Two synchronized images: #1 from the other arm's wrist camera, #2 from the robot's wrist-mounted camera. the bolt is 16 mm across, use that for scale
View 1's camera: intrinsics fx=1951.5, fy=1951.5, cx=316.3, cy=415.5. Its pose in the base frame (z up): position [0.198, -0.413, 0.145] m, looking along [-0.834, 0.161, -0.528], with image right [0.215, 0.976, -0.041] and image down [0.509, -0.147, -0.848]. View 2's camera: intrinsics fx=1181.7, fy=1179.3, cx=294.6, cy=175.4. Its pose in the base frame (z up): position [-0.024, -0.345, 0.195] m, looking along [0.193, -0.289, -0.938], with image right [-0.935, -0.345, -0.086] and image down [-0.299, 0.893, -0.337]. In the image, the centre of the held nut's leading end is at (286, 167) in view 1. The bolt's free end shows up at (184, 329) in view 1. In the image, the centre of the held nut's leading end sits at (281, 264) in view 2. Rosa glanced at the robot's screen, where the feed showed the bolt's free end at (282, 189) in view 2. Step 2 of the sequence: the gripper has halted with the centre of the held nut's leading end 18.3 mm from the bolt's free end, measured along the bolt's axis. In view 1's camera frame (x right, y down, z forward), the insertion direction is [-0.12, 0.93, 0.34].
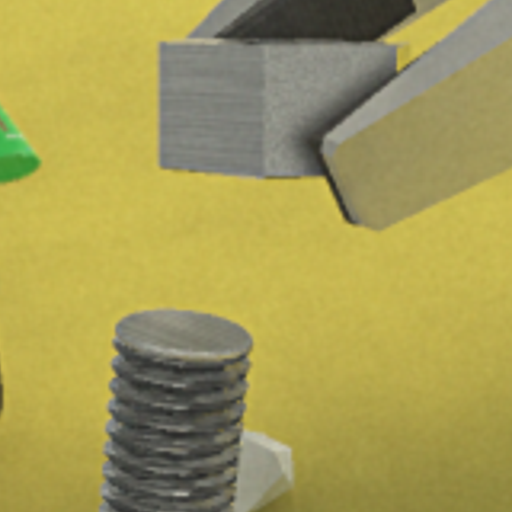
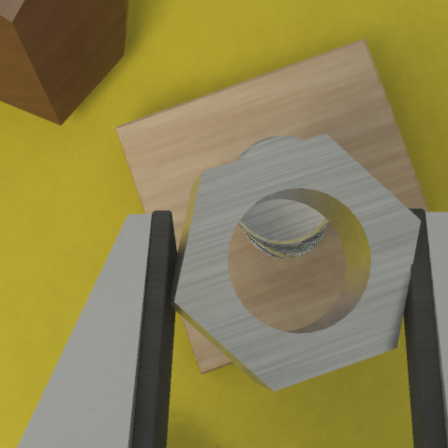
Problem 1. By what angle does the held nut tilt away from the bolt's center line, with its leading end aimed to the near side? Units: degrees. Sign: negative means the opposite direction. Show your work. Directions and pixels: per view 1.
Leading end at (286, 167)
10 mm back along its center line: (287, 75)
If it were straight, that would be at (296, 78)
The difference has a component of 2.3 px to the far side
At about 1.68 px/mm, that's 2.3 / 1.68 = 1.4 mm
Its back end leans asin(1.4 / 10) = 8° that way, so its leading end points to the near side
Answer: 8
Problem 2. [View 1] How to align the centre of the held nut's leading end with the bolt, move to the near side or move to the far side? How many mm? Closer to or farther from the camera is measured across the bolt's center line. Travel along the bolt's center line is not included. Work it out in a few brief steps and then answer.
Leading end at (286, 167), bolt at (184, 329)
Gap along the axis ≈ 18.3 mm
Pushed straight on, it lands at (268, 323)
Its miss has a component of 15.9 px to the far side
Scale that way ≈ 2.71 px/mm
Offset = 15.9 / 2.71 = 5.9 mm
Answer: Near side, 5.9 mm
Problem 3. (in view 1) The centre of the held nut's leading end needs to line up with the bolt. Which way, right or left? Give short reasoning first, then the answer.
Leading end at (286, 167), bolt at (184, 329)
Gap along the axis ≈ 18.3 mm
Pushed straight on, it lands at (268, 323)
Its miss has a component of 83.0 px right
Scale that way ≈ 8.86 px/mm
Offset = 83.0 / 8.86 = 9.4 mm
Answer: Left
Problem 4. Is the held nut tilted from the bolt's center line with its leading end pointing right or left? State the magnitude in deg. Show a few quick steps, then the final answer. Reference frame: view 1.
Leading end at (286, 167)
10 mm back along its center line: (287, 75)
If it were straight, that would be at (296, 78)
The difference has a component of 9.0 px left
At about 9.1 px/mm, that's 9.0 / 9.1 = 1.0 mm
Its back end leans asin(1.0 / 10) = 6° that way, so its leading end points right
Answer: Right, 6°
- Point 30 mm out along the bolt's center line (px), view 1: (211, 62)
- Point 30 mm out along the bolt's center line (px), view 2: (279, 165)
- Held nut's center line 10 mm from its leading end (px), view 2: (294, 261)
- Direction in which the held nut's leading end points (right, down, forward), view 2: [-0.17, 0.11, 0.98]
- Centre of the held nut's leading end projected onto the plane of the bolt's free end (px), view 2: (282, 268)
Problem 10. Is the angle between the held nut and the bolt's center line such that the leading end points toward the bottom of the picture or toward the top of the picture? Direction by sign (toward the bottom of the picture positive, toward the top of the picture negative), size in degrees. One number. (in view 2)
1
